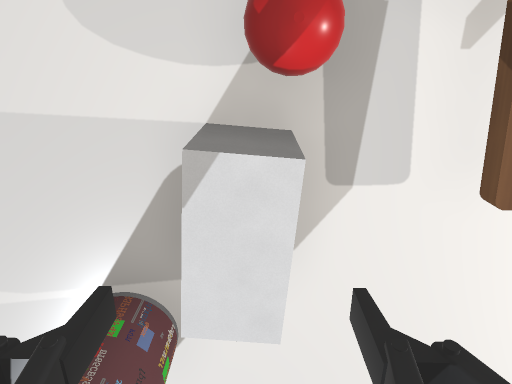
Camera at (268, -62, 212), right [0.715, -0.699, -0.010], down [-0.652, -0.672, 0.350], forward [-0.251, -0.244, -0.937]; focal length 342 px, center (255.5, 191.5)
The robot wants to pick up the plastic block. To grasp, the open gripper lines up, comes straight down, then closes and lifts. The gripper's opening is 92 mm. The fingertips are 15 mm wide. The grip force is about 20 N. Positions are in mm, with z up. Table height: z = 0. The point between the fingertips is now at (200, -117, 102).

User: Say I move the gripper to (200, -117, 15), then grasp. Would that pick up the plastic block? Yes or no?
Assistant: Yes

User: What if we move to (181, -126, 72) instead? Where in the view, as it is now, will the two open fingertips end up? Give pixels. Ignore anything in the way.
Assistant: (128, 293) and (316, 295)

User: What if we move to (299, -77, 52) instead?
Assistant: (228, 35) and (445, 36)

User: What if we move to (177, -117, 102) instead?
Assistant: (79, 334) and (306, 336)
